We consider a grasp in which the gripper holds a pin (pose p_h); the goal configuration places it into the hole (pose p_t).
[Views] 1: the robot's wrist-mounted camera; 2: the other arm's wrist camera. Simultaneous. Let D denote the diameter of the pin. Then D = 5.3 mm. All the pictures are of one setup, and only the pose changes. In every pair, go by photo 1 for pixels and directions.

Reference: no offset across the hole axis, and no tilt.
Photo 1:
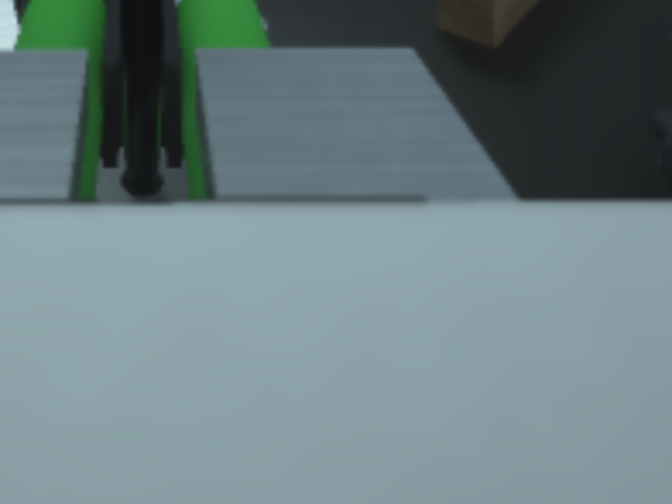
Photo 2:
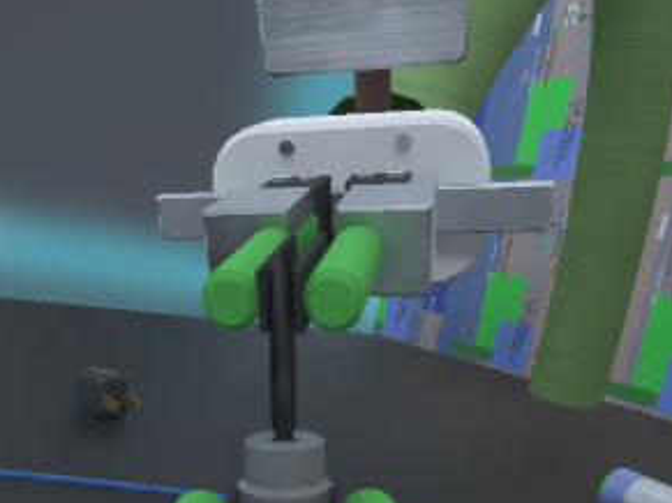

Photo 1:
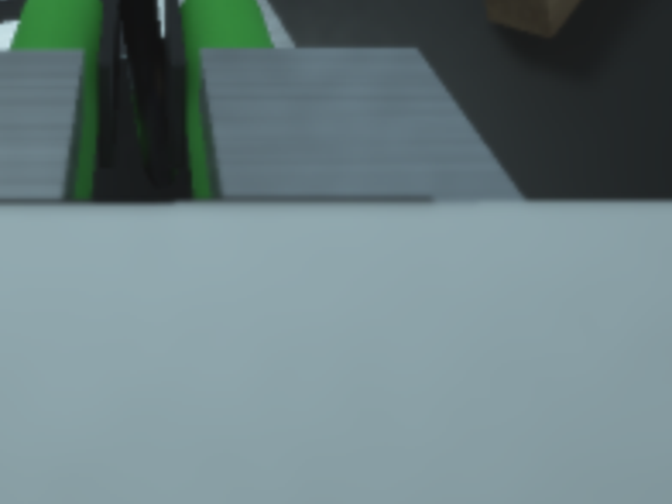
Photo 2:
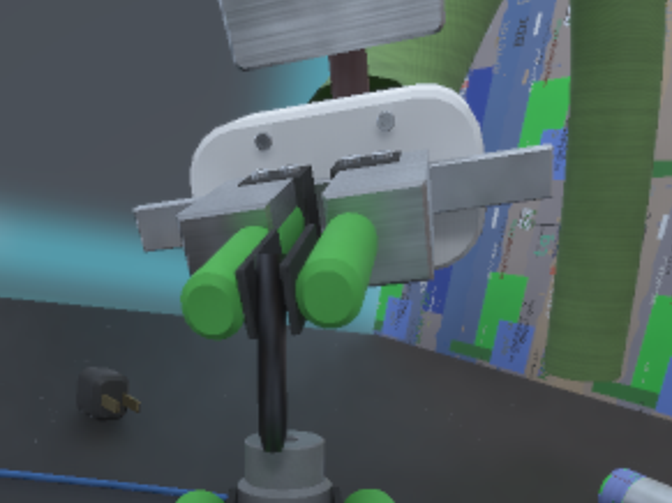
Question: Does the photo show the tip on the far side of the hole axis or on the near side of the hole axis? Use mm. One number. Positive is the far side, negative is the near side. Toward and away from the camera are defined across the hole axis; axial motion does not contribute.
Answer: 12

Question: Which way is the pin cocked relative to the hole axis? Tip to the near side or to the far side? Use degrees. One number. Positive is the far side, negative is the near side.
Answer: -1
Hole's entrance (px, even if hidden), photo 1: [169, 244]

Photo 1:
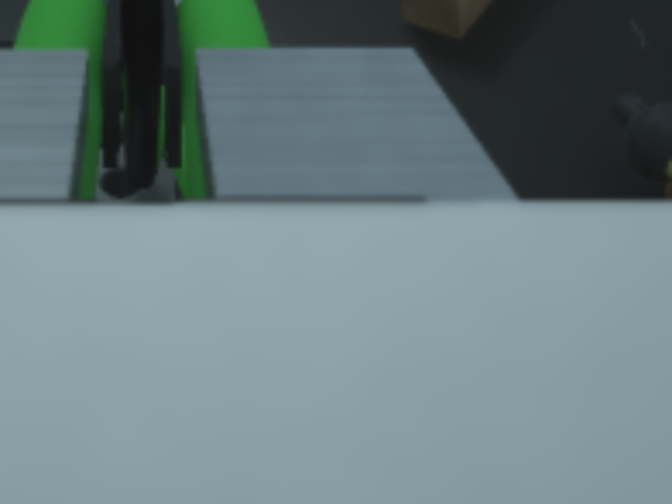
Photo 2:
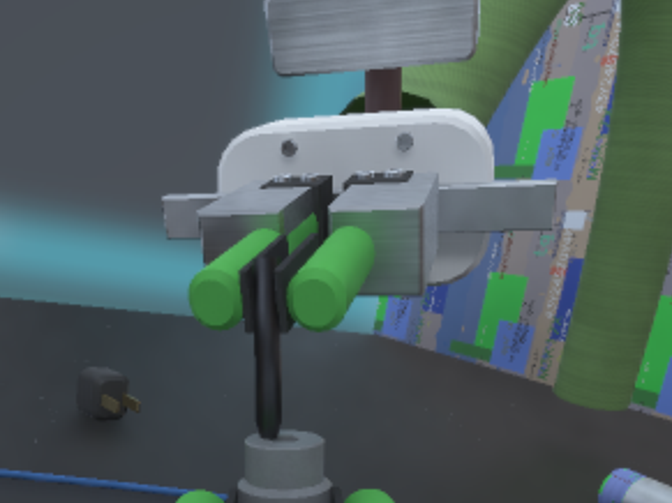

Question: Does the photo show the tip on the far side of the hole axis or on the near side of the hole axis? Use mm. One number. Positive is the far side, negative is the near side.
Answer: 0

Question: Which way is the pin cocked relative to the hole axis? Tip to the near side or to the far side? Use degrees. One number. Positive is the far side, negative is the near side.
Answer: 0

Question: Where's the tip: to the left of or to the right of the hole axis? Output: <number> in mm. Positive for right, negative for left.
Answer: 3
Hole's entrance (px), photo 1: [121, 181]

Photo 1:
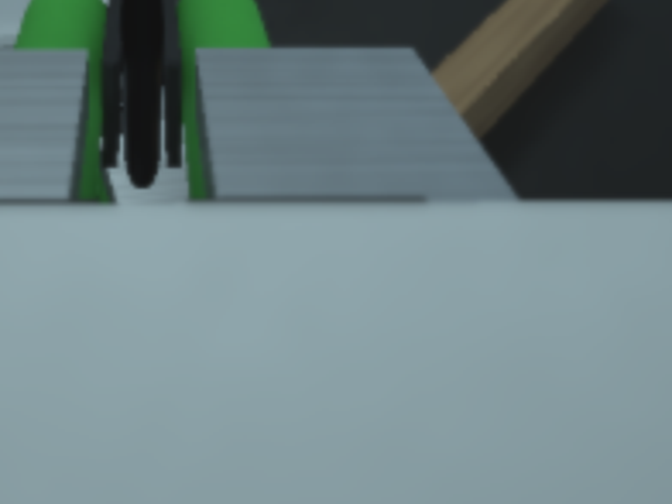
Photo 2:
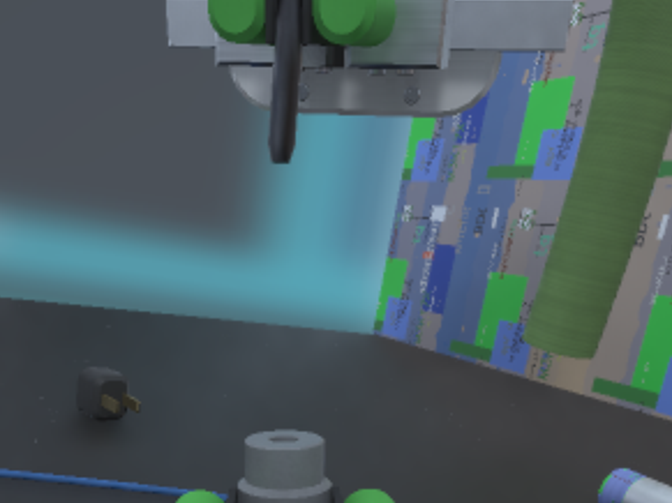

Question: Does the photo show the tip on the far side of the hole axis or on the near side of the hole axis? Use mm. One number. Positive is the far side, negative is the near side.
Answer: -5

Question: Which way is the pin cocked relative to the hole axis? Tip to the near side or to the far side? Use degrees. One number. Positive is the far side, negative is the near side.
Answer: 1

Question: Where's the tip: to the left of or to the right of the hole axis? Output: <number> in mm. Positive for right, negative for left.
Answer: 2
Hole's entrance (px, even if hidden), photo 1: [108, 382]

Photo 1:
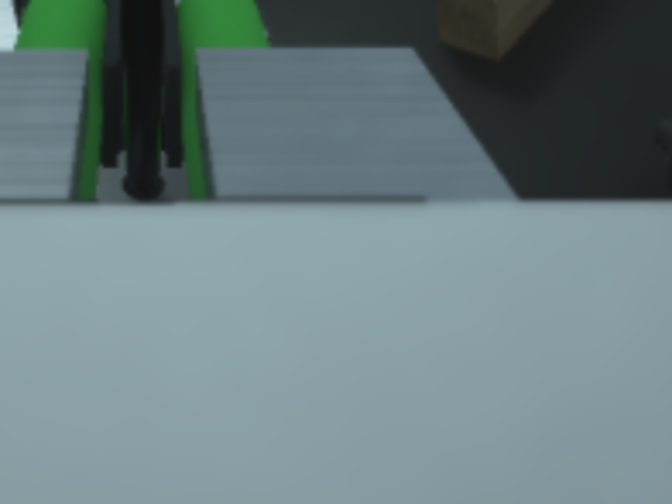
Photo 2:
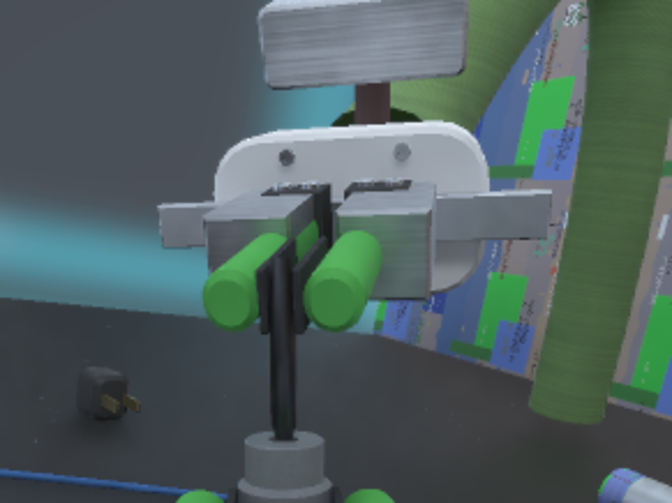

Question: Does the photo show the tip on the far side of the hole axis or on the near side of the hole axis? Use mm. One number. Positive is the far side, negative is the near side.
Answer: 0

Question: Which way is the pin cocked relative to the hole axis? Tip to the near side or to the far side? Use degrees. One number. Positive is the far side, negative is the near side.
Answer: 0

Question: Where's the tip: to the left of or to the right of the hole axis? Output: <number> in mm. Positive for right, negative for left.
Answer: 0
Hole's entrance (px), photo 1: [143, 184]
